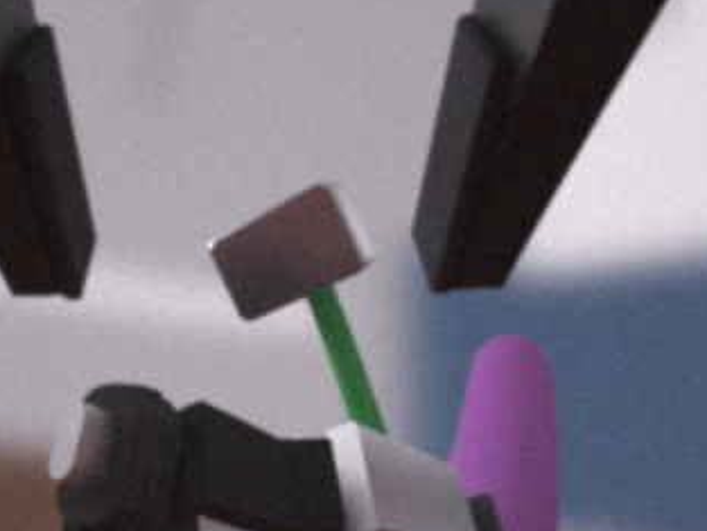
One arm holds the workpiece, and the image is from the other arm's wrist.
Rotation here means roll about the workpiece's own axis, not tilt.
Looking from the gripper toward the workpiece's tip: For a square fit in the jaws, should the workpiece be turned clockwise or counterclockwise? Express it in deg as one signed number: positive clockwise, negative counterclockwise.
+17

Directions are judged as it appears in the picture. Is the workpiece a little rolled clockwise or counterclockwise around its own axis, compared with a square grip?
clockwise

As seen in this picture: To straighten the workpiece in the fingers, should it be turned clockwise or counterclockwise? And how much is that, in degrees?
counterclockwise, 17°

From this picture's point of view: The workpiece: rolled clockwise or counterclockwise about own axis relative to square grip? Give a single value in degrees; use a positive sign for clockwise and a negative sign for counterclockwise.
+17

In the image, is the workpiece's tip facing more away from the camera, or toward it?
toward
